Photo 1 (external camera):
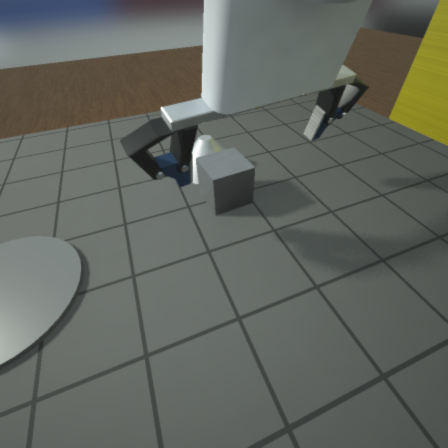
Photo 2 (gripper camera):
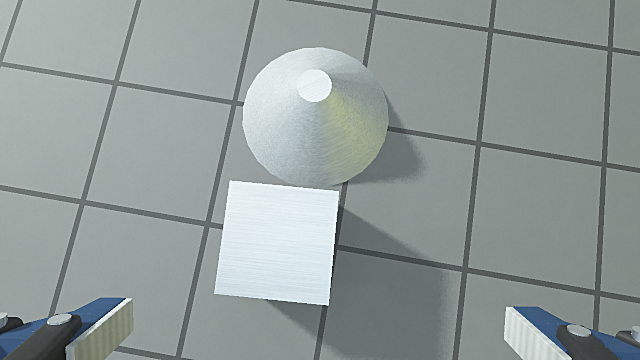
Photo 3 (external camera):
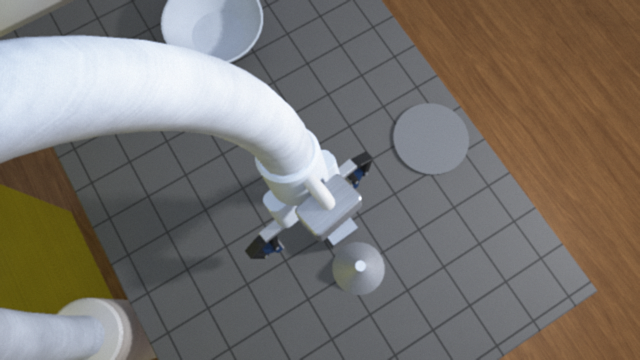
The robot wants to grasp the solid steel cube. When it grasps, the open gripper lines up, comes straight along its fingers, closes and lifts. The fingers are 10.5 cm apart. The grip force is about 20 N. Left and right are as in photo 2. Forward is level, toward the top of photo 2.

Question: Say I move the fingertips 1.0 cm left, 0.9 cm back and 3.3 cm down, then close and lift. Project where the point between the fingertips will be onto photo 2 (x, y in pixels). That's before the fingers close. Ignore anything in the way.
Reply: (290, 324)

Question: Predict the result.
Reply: The fingers miss it, and close on air.

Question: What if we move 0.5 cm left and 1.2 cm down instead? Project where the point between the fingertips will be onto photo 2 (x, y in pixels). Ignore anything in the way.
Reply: (302, 310)

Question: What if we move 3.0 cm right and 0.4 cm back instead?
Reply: (424, 332)
